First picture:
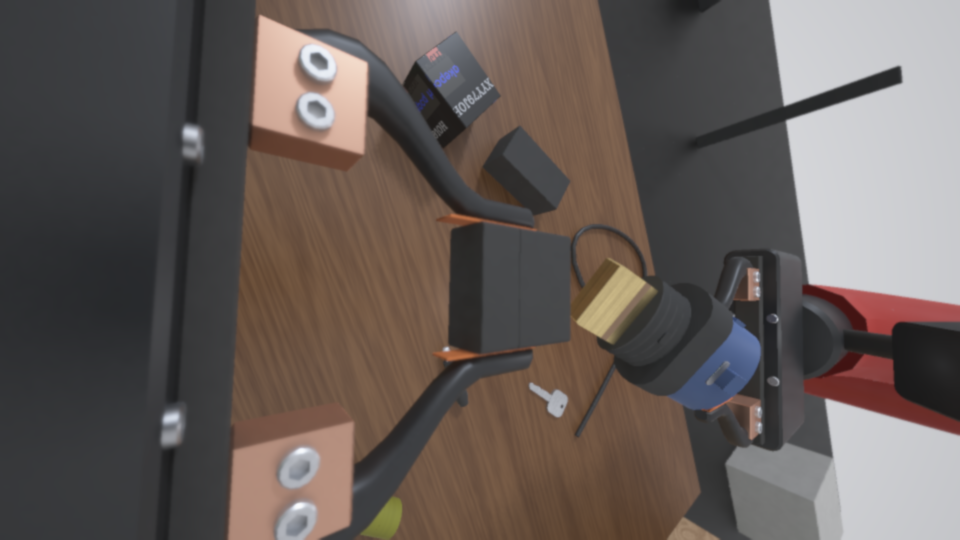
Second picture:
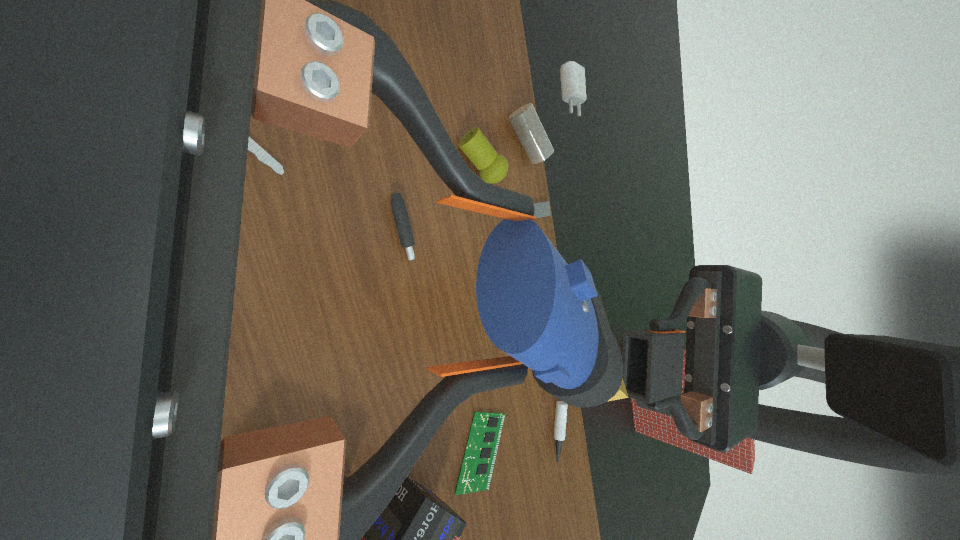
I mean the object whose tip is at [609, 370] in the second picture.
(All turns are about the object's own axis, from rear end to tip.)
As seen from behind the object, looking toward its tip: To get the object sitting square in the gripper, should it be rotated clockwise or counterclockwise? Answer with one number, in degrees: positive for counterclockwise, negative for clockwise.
-25.6
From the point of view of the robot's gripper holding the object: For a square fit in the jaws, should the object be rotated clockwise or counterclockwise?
clockwise
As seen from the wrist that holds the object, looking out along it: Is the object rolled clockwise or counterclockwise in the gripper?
counterclockwise
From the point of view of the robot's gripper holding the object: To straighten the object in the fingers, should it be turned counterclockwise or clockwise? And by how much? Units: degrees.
25.6° clockwise
